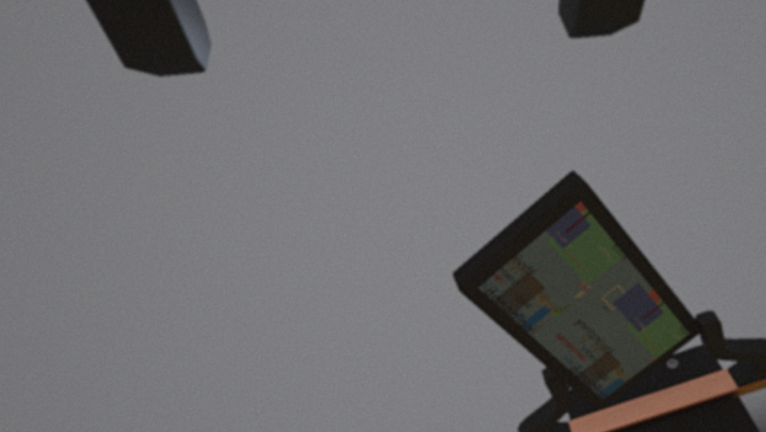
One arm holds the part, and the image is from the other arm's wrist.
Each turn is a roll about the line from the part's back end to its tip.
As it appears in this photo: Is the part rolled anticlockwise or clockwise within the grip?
Anticlockwise

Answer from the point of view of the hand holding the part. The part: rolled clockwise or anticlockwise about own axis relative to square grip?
Clockwise

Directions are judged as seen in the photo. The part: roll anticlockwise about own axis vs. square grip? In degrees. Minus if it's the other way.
+10.5

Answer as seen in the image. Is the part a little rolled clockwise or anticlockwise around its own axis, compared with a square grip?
Anticlockwise

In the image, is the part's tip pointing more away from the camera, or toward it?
Toward
